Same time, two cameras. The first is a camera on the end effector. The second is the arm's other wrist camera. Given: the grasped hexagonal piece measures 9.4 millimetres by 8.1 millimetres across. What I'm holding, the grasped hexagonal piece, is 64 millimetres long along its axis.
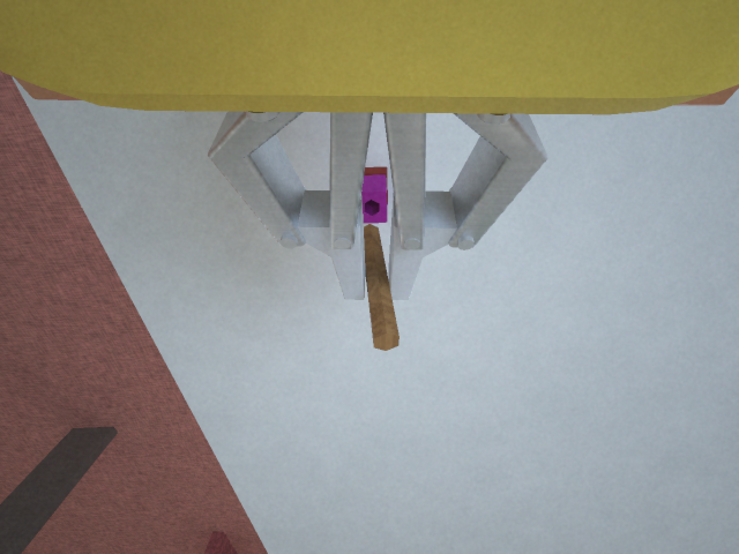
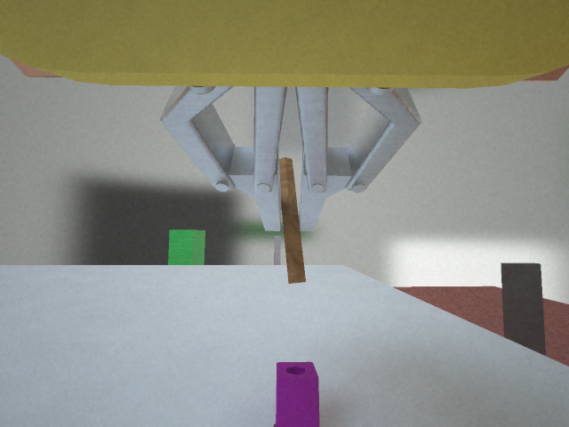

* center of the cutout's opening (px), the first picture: (371, 208)
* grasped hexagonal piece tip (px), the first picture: (369, 232)
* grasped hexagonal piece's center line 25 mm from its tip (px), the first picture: (374, 265)
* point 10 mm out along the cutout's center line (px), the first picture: (371, 216)
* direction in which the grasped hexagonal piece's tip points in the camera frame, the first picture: [-0.10, -0.66, 0.74]
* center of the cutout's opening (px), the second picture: (296, 369)
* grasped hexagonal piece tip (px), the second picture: (297, 282)
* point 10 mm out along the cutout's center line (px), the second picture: (296, 345)
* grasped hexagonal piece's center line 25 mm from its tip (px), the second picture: (291, 231)
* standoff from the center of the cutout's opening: 38.6 mm
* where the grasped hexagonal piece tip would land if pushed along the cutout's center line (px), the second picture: (297, 375)
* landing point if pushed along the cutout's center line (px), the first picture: (371, 198)

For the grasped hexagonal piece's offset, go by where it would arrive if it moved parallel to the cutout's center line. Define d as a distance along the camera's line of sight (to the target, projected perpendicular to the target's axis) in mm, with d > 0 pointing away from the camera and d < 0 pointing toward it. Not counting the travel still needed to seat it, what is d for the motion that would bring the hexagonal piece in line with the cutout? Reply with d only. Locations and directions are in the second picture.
5.9

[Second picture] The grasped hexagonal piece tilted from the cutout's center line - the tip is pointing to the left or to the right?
right

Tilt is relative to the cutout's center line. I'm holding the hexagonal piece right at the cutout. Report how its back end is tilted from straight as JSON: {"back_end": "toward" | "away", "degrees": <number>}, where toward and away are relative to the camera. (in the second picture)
{"back_end": "away", "degrees": 3.6}
